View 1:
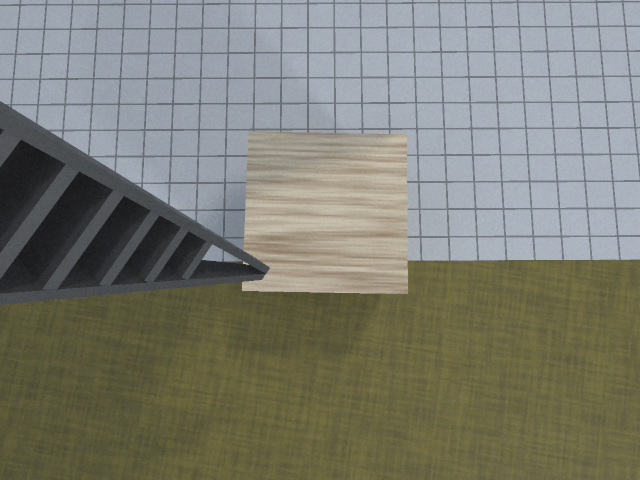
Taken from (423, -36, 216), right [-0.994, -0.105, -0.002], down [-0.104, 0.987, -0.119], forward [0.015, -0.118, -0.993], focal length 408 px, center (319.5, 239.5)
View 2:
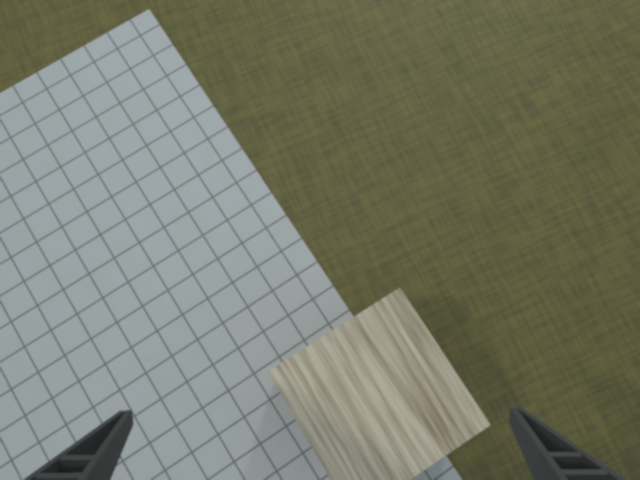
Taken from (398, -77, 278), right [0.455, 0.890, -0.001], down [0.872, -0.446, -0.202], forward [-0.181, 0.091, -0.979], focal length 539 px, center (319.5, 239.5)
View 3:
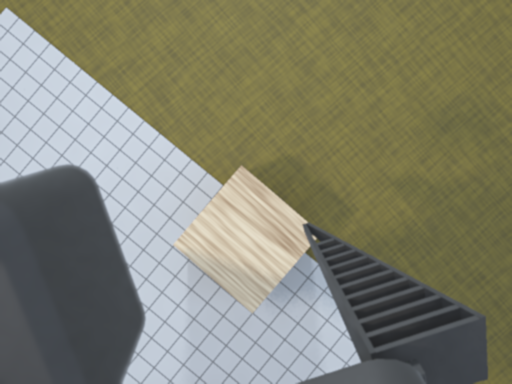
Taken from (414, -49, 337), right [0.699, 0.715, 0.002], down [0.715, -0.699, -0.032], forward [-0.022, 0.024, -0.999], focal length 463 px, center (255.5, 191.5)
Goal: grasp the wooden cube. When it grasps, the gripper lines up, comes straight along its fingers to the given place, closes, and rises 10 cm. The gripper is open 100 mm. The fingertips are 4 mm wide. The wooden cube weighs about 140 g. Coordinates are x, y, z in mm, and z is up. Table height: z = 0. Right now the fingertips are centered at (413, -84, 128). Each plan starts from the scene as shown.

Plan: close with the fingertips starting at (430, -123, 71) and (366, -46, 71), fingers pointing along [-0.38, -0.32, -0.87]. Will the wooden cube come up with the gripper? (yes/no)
no

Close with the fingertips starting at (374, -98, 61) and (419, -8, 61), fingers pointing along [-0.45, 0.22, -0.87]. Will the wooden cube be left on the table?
Yes

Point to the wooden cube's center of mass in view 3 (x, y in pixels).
(247, 235)

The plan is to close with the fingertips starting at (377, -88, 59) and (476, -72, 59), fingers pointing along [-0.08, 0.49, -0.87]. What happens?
It's held firmly, and lifts cleanly.

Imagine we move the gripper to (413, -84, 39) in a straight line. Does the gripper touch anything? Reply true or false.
true

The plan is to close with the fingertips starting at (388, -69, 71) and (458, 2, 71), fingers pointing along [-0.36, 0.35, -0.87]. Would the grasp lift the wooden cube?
No.

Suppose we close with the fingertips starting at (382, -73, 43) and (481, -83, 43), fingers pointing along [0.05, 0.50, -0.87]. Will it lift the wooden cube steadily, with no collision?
Yes.

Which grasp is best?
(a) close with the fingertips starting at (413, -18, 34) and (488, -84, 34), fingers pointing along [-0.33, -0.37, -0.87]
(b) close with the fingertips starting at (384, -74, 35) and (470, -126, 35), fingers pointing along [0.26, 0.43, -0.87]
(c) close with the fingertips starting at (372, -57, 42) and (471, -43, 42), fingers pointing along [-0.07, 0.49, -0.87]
(c)

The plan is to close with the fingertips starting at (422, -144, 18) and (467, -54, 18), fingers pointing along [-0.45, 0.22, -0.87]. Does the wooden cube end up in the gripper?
No

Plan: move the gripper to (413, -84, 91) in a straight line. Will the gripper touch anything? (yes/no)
no
